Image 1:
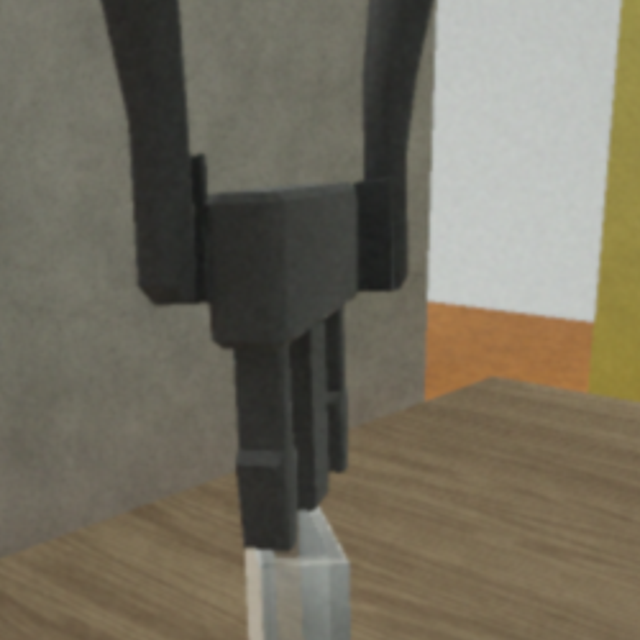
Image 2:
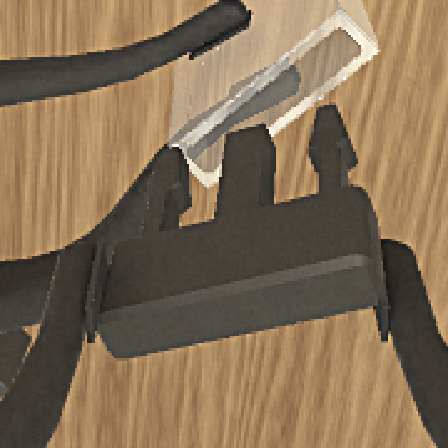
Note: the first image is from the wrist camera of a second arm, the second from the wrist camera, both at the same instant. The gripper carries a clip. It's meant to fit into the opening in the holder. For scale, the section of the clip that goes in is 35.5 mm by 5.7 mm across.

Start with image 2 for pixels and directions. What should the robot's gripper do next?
Tilt the clip's rear end 6° to the right and 3° toward the viewer, pivoting on its leading end. Turn it 21° anticlockwise, as seen from its rear end. Shift the clip 4.0 mm to the right and 4.8 mm toward the viewer. Then slide it straight in.
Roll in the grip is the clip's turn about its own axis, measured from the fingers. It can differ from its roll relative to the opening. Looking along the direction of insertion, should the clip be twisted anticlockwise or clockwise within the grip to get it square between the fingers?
clockwise
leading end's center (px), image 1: x=301, y=502
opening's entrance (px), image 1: x=287, y=518
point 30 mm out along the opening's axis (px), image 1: x=279, y=298
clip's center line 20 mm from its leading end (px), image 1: x=296, y=351
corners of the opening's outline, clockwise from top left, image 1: x=255, y=490, x=297, y=488, x=329, y=555, x=274, y=558
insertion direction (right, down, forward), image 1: [0.03, 0.99, 0.14]
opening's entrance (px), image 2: x=271, y=103
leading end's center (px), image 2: x=251, y=140
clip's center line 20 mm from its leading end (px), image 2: x=243, y=216
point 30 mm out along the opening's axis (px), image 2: x=283, y=205
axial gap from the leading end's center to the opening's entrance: 3.7 mm
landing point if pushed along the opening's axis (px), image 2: x=250, y=129
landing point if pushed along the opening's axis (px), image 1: x=302, y=529
